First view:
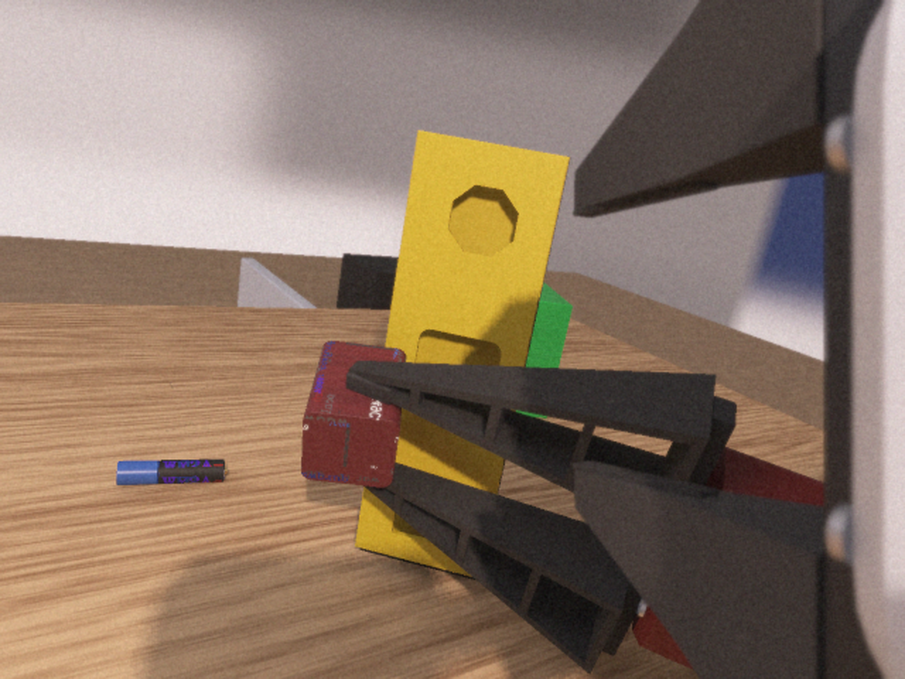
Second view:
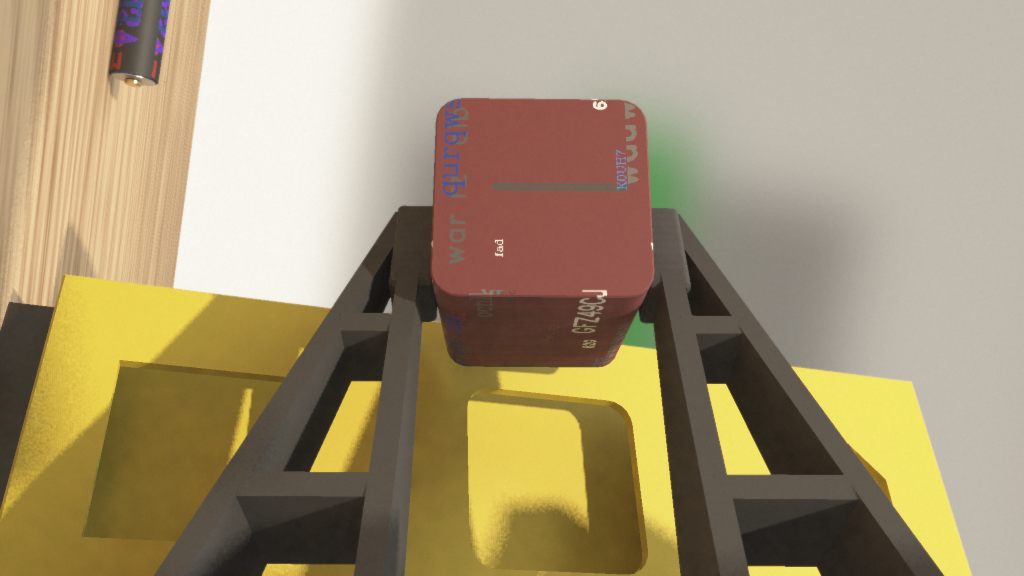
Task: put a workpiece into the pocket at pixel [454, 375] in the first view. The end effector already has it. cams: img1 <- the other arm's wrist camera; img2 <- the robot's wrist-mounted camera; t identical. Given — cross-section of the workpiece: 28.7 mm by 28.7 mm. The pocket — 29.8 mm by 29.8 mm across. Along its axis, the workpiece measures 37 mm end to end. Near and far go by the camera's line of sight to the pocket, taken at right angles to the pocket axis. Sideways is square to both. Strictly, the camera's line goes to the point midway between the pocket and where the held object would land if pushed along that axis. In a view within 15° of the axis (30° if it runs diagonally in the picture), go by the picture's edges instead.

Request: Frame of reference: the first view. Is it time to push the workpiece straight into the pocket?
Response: No. Swing the workpiece's tail end 10° left and 20° up in the image, pivoting on its leading end. Shift the workpiece 31 mm right. Then slide it straight in.
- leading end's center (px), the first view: (362, 377)
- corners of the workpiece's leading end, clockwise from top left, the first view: (323, 338), (407, 349), (398, 412), (319, 403)
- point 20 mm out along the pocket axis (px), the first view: (444, 393)
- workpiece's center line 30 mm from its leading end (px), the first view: (352, 435)
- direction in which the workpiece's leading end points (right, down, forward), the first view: [-0.01, -0.56, 0.83]
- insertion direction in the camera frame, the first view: [0.17, -0.24, 0.95]
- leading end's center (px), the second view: (532, 285)
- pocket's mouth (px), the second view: (556, 478)
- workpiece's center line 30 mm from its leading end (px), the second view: (539, 215)
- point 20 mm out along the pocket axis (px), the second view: (606, 431)
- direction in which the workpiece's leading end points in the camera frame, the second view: [-0.01, 0.33, 0.95]
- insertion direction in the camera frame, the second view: [-0.32, 0.51, 0.80]
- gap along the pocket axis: 8 mm
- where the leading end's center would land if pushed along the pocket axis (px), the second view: (517, 308)
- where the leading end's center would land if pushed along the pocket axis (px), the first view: (368, 370)
